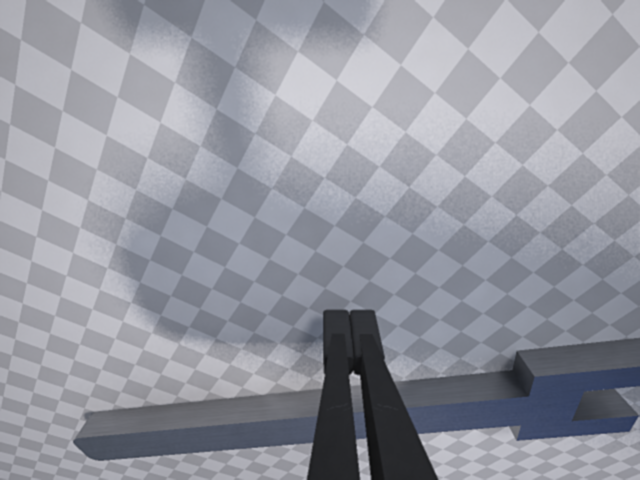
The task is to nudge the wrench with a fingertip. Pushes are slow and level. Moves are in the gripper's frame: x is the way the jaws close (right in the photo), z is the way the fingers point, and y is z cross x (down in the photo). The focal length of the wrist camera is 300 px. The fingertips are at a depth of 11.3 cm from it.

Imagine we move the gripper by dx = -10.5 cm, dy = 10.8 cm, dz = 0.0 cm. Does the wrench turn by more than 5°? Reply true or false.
true
